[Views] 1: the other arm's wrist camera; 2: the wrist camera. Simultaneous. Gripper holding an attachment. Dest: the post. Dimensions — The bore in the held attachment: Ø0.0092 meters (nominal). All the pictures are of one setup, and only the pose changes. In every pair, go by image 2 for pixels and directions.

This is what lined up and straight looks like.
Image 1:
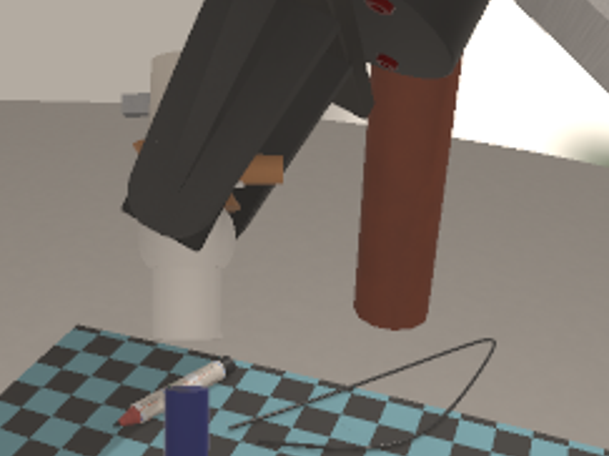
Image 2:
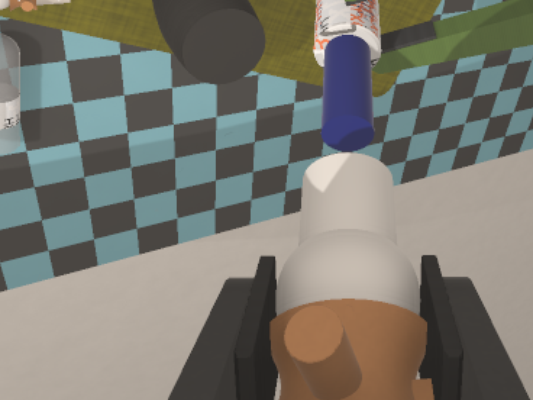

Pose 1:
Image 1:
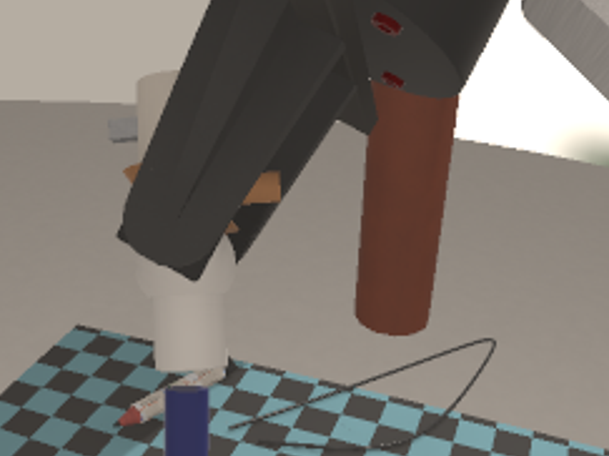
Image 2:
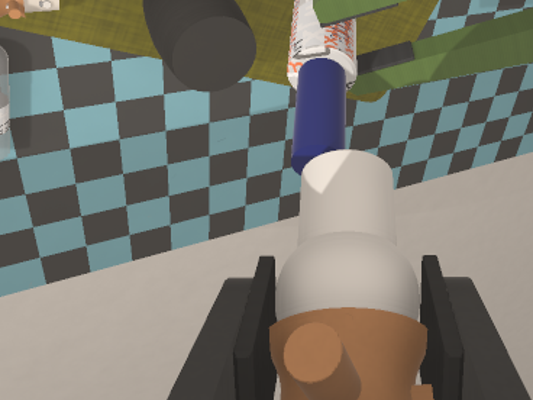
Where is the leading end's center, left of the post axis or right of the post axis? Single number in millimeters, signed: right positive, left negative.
+4.5

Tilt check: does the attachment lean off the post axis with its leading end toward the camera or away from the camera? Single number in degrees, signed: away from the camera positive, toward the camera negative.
-4

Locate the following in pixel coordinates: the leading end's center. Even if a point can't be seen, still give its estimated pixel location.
(347, 176)

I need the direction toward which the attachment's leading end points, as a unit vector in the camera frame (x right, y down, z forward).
[-0.01, -0.76, 0.66]

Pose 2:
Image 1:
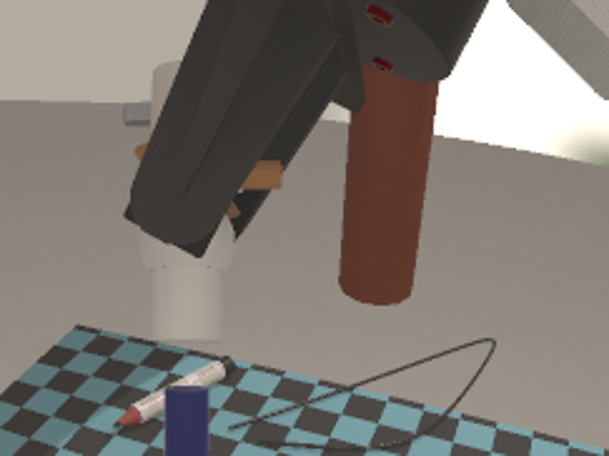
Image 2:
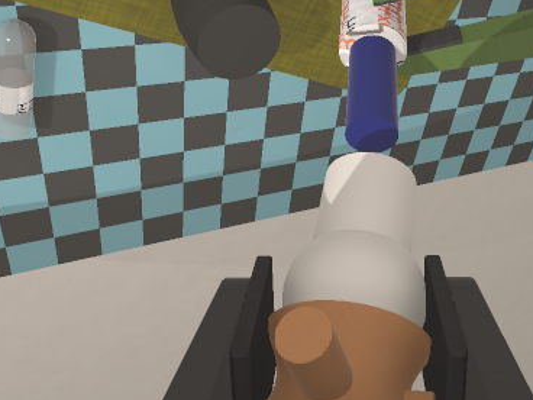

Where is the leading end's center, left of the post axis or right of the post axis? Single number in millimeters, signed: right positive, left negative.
0.0

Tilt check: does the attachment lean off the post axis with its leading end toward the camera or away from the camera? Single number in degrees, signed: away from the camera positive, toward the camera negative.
-1

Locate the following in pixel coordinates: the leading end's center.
(371, 180)

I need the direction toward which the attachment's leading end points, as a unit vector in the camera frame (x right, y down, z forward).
[0.13, -0.72, 0.68]

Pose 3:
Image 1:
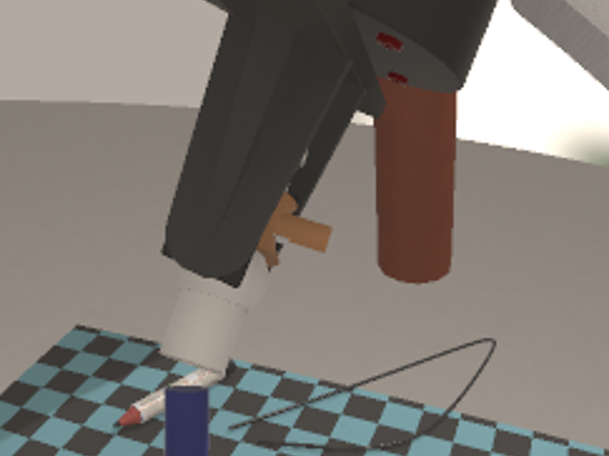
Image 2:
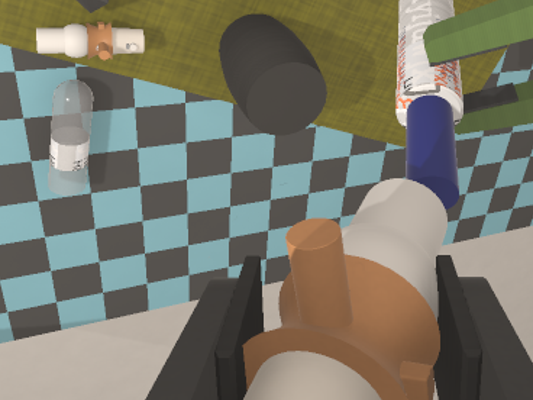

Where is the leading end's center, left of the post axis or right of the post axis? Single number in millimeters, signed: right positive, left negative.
-4.4

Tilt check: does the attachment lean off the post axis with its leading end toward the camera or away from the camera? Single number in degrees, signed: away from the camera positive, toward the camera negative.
+16

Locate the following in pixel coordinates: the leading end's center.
(404, 215)

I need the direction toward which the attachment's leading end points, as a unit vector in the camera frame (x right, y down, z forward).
[0.32, -0.40, 0.86]

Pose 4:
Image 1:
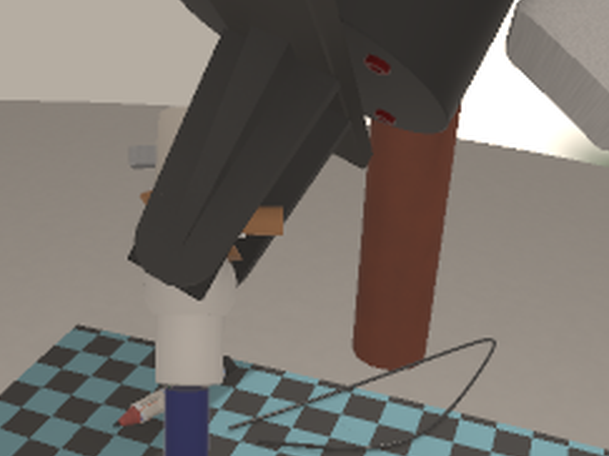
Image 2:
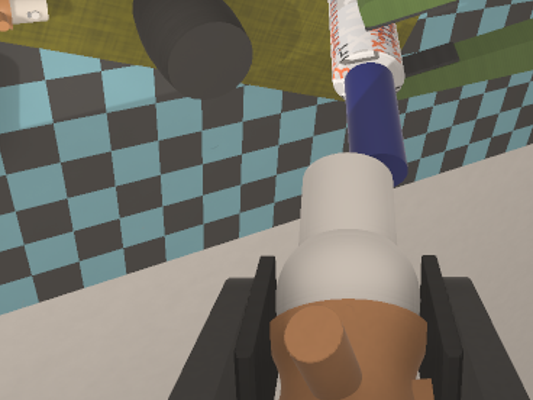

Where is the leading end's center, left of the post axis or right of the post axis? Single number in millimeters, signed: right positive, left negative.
-5.0

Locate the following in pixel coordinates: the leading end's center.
(347, 181)

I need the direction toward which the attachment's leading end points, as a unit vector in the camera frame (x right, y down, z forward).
[0.00, -0.71, 0.71]
